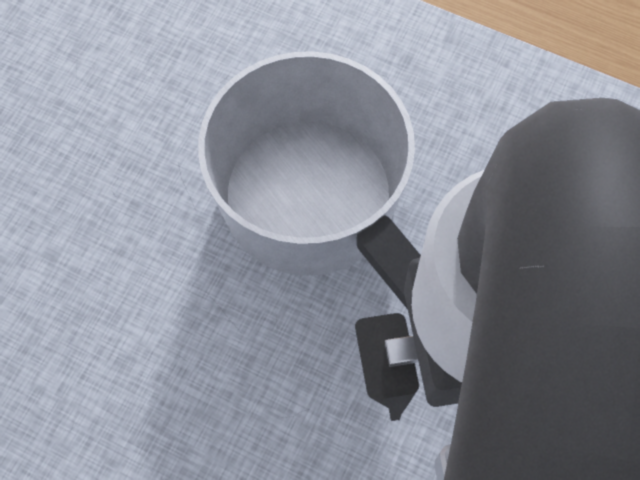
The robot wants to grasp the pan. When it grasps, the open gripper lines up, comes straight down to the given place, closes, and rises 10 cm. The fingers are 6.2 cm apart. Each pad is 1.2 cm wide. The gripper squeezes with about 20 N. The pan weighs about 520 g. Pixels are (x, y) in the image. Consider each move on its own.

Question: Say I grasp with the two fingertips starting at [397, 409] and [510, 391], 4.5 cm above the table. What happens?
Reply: It slips out as the fingers close.

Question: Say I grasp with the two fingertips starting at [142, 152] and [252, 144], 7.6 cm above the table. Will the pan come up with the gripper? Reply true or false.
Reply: false

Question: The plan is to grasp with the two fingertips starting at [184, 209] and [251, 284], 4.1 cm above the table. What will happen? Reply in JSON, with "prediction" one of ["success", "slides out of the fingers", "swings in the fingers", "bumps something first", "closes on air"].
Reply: {"prediction": "closes on air"}

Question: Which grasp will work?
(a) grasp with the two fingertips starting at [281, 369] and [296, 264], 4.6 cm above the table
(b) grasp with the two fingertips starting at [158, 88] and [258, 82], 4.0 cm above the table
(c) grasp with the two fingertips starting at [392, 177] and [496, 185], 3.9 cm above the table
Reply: (c)
